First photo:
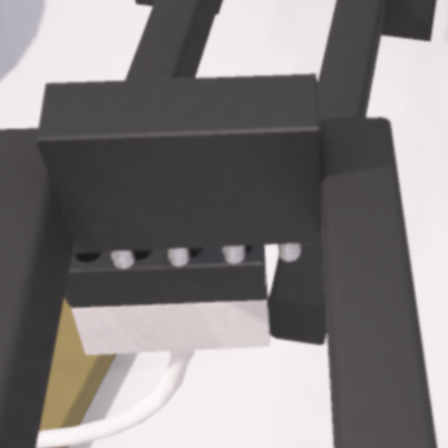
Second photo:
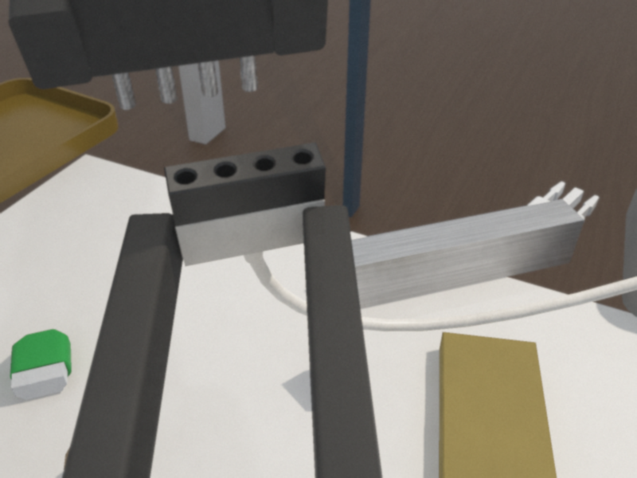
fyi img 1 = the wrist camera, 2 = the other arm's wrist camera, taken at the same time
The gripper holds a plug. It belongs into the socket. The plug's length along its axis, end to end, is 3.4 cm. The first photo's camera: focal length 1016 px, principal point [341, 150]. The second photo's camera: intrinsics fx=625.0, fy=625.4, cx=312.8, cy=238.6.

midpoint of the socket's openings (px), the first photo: [163, 247]
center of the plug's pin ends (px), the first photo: [206, 255]
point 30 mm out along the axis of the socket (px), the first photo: [138, 112]
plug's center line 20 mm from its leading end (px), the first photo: [192, 174]
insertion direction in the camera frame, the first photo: [-0.01, 0.70, 0.72]
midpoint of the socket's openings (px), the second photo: [244, 166]
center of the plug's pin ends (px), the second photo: [190, 96]
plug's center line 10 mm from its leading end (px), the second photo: [182, 49]
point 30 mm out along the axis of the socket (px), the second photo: [232, 35]
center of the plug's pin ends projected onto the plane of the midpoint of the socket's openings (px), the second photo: [197, 138]
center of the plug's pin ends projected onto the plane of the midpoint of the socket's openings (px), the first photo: [213, 300]
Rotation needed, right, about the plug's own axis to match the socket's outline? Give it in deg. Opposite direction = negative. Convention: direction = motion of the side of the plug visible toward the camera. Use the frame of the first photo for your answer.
0.0
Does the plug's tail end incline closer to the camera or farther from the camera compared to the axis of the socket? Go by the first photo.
closer
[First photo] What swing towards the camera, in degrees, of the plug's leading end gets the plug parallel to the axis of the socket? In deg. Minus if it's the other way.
6.6
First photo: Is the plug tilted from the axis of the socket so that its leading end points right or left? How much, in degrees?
1.4° right
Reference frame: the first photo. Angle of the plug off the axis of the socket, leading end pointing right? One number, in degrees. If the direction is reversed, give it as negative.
1.4
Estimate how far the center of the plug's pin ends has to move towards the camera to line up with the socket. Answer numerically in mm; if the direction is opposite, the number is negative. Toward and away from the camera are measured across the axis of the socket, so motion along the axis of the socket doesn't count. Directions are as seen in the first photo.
-11.9
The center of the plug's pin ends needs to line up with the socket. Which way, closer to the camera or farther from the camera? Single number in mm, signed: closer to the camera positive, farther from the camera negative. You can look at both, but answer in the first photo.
-11.9
